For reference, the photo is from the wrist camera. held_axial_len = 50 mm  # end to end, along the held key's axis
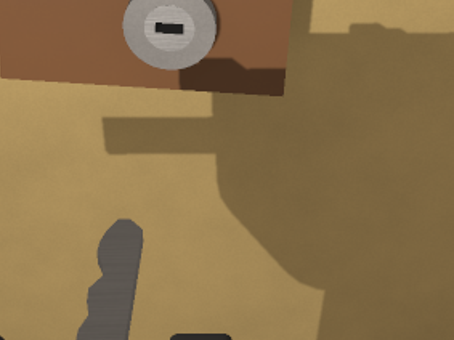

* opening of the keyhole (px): (169, 28)
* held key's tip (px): (124, 224)
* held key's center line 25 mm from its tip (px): (104, 330)
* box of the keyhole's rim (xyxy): [155, 22, 183, 34]
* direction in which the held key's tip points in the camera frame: [-0.05, -0.44, 0.90]
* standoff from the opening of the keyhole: 76.6 mm
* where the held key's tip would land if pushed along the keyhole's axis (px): (169, 40)
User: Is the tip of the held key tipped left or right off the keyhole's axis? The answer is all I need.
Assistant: left
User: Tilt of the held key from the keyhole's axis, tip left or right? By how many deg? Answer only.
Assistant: left, 1.6°
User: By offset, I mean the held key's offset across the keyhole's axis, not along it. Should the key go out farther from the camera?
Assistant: No
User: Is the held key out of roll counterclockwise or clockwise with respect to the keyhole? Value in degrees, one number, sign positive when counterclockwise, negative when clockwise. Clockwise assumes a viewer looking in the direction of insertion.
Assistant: 4.6
